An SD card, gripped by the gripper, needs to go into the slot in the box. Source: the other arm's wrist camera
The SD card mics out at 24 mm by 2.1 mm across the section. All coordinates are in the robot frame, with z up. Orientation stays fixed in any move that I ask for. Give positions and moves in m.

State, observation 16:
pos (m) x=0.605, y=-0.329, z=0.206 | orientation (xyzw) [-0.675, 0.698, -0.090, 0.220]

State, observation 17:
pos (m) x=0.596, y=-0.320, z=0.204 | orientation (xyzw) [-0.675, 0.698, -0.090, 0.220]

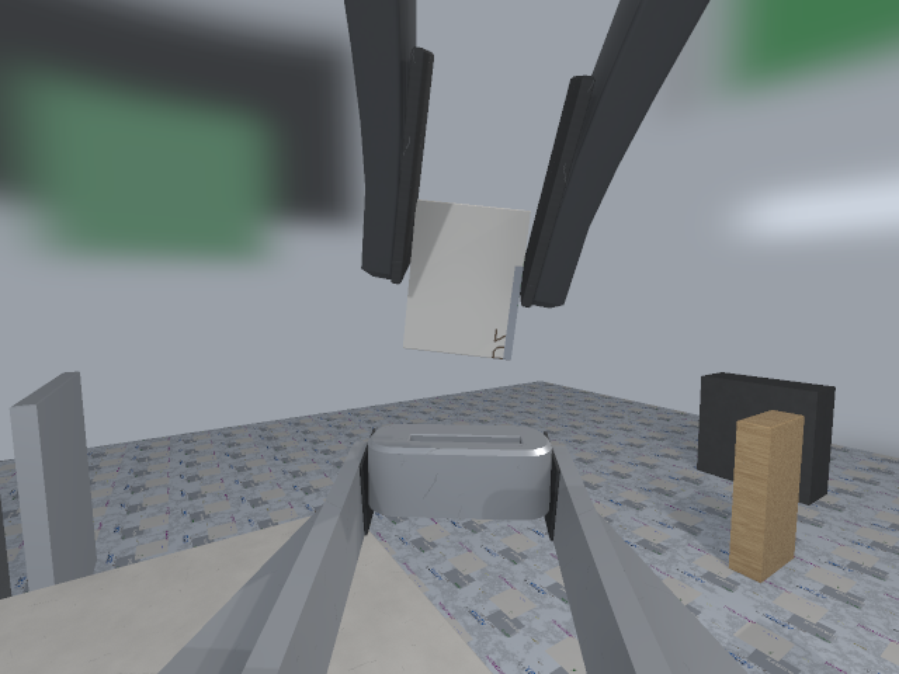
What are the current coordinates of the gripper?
x=0.596, y=-0.320, z=0.204

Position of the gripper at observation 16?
x=0.605, y=-0.329, z=0.206
